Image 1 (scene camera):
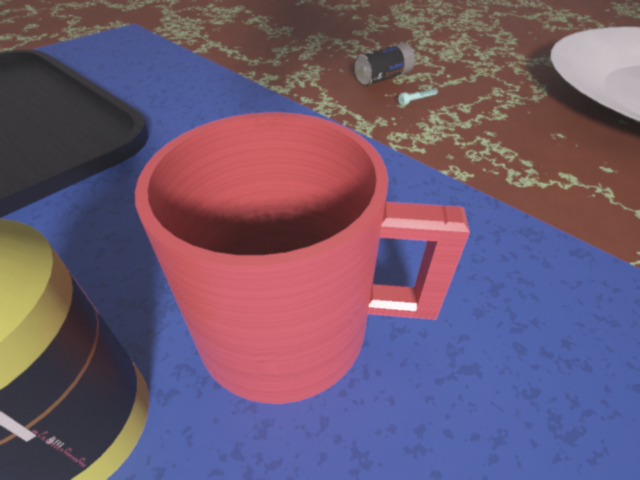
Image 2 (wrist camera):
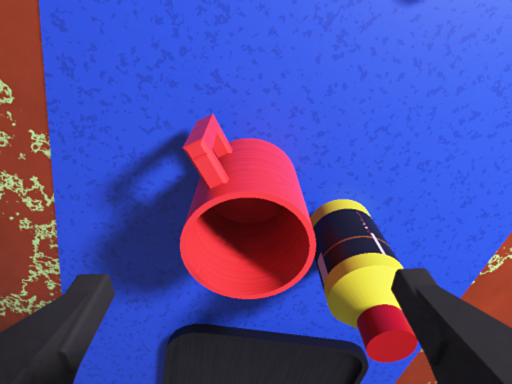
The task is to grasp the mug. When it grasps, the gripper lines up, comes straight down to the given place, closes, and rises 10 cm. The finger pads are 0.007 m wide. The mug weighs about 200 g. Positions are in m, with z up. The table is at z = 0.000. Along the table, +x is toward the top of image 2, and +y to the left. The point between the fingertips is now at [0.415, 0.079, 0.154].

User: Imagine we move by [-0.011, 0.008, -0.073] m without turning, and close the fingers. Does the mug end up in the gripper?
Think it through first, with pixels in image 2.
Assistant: Open fingertips: [155, 198] and [316, 195]
Their height above the table: 0.081 m
Way in: clear.
The fingers overlap it by 0.003 m from their tips.
They meet a corner or a slope.
That's too steep for friction to hold.
Answer: No
